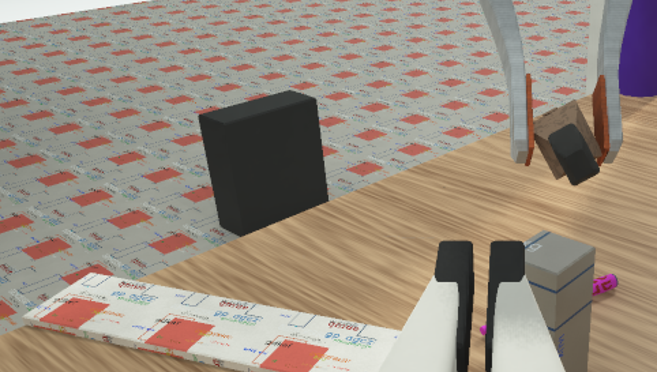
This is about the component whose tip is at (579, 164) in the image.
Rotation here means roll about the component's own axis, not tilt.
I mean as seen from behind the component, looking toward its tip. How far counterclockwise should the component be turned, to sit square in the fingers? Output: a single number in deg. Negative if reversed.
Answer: 30

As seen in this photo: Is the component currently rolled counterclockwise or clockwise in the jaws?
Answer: counterclockwise
